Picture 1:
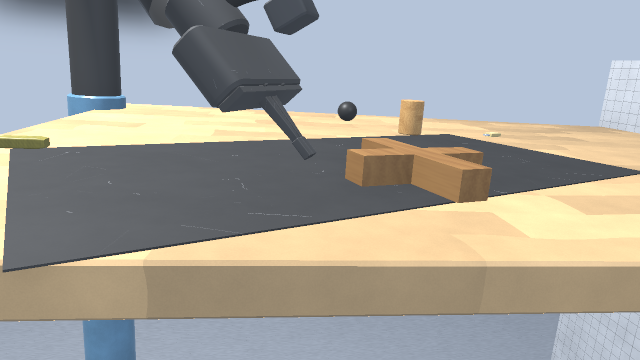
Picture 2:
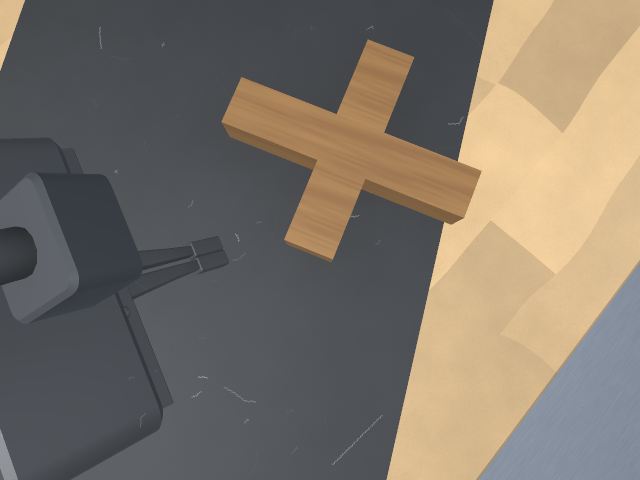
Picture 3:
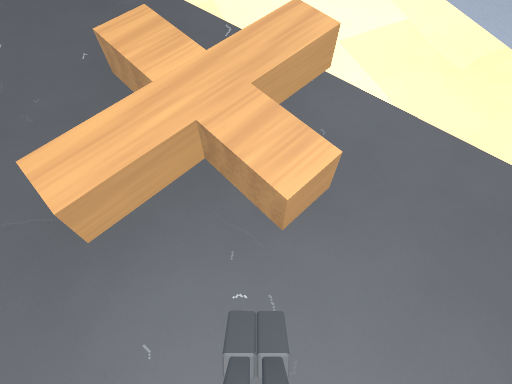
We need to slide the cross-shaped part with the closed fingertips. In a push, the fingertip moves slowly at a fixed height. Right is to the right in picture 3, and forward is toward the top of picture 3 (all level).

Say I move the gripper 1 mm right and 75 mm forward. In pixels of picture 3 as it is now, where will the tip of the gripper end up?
(259, 122)

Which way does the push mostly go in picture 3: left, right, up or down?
up

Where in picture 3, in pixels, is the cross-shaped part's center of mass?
(205, 104)

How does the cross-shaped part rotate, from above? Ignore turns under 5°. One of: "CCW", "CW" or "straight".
CCW
